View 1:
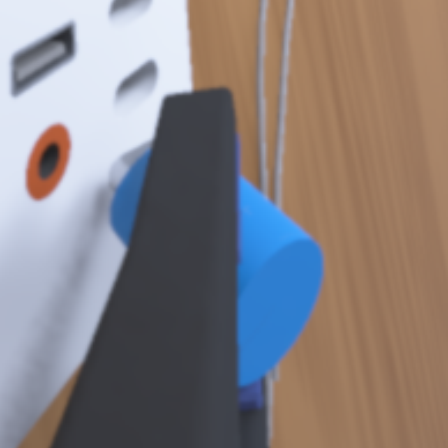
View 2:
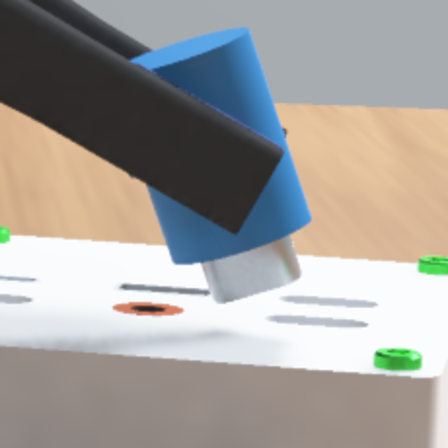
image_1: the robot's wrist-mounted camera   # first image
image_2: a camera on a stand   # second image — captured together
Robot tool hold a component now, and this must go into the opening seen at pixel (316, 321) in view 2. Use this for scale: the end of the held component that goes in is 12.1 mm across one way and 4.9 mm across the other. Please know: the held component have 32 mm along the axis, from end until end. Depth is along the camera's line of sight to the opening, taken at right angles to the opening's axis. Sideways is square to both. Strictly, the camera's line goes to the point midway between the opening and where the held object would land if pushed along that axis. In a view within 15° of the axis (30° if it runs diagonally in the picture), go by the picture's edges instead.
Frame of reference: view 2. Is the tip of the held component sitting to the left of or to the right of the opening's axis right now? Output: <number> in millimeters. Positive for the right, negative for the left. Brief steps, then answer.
Tip at [258, 289], opening at [316, 321]
Gap along the axis ≈ 4.9 mm
Pushed straight in, it lands at [256, 327]
Its miss has a component of 59.5 px to the left
Scale that way ≈ 7.83 px/mm
Offset = 59.5 / 7.83 = 7.6 mm
Answer: -7.6
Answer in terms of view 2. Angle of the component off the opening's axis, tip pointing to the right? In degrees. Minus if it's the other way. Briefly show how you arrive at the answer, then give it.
Tip at [258, 289]
30 mm back along its center line: [184, 68]
If it were straight, that would be at [270, 53]
The difference has a component of 85.4 px to the left
At about 7.94 px/mm, that's 85.4 / 7.94 = 10.8 mm
Its tail end leans asin(10.8 / 30) = 21° that way, so its tip points to the right
Answer: 21
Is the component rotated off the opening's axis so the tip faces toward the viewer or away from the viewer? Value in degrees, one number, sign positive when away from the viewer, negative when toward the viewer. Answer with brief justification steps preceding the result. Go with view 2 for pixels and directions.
If it were straight, the component would be seen about 80° from end-on
It's seen about 76° from end-on
Its tail end leans 80 - 76 = 4° toward the viewer, so its tip points away from the viewer
Answer: 4
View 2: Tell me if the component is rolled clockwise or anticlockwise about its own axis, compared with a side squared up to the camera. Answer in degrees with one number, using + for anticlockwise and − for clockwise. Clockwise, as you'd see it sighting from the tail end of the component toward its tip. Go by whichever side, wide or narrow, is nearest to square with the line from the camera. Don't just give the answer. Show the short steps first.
Across its tip, its midline runs from [216, 301] to [300, 277]
Square to the camera, that would run from [216, 303] to [300, 274]
So it's rolled about 11° clockwise
Answer: -11
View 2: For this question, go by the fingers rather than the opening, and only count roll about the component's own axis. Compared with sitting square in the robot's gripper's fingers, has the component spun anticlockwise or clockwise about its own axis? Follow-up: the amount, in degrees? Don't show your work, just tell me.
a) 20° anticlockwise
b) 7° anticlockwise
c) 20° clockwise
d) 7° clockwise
d
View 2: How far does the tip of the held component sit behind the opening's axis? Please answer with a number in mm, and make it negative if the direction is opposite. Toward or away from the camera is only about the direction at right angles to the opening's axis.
-6.5
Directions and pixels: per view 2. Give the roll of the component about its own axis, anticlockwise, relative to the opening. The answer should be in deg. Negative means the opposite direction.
0
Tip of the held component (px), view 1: [137, 160]
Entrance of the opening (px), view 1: [136, 88]
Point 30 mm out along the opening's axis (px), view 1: [287, 124]
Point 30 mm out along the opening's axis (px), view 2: [328, 89]
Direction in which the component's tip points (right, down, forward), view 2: [0.31, 0.94, 0.12]
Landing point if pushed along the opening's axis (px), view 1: [115, 153]
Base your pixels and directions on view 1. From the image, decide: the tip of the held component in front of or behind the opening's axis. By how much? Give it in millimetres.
1.6 mm in front
